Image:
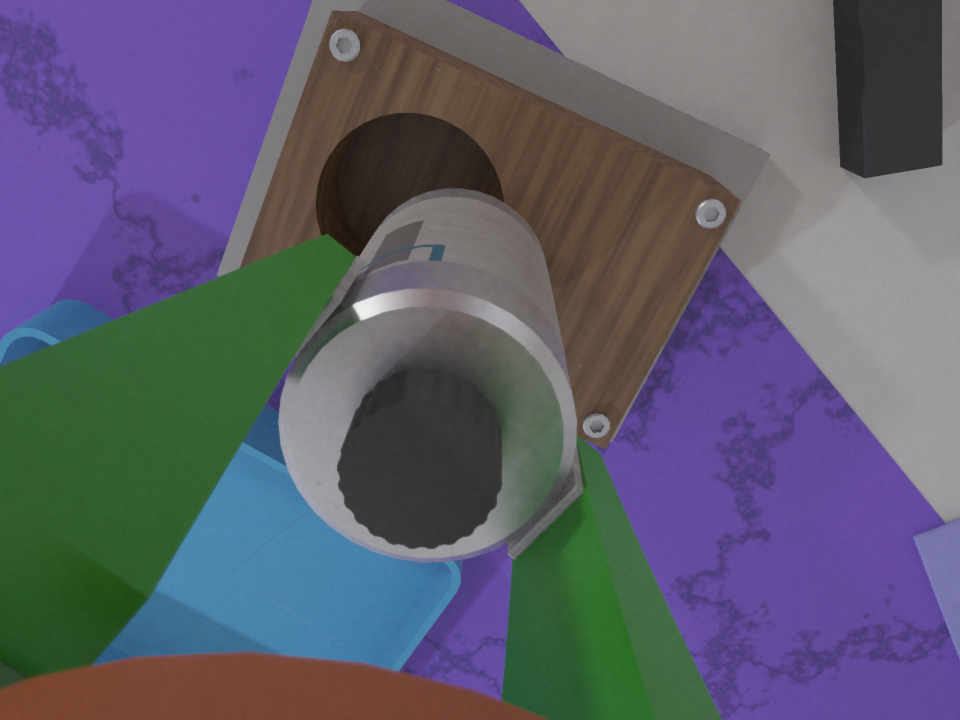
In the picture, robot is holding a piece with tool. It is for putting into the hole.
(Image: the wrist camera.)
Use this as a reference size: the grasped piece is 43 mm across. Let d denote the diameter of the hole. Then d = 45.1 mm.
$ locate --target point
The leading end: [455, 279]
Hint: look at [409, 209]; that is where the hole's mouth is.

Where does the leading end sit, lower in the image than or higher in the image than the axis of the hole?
lower
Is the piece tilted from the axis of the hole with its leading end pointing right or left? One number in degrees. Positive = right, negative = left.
-1
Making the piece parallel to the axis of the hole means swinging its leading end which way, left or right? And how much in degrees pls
1° right
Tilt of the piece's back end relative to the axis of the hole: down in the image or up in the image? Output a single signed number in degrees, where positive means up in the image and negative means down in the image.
+1
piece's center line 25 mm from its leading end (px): [450, 309]
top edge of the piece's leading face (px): [454, 195]
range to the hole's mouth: 22.3 cm
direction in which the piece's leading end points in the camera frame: [0.02, -0.33, 0.94]
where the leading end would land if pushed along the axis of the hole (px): [457, 268]
